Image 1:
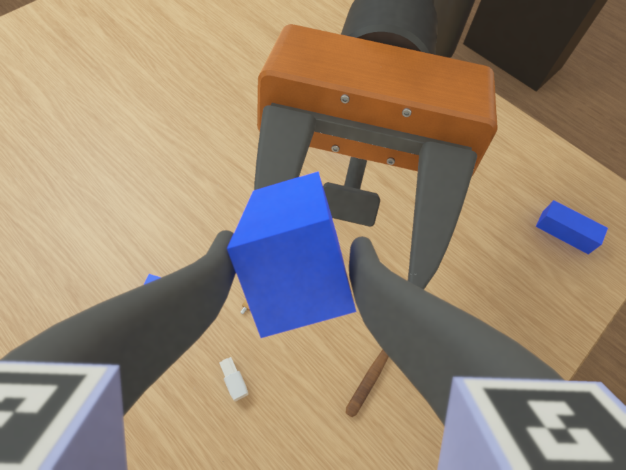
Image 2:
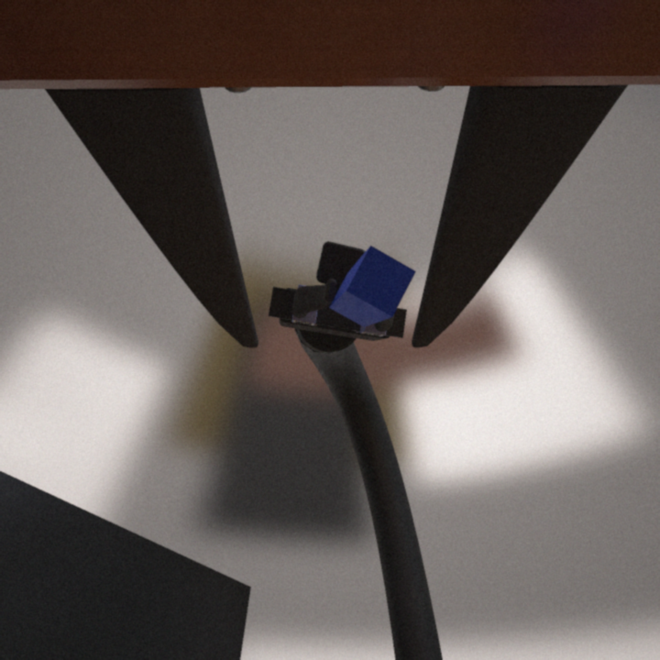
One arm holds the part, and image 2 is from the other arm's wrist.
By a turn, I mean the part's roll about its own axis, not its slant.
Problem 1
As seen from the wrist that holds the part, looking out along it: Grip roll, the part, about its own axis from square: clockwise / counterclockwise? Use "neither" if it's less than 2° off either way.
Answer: counterclockwise
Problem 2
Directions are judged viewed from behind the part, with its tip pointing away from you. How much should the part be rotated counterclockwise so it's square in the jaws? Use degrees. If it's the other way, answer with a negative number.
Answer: -20
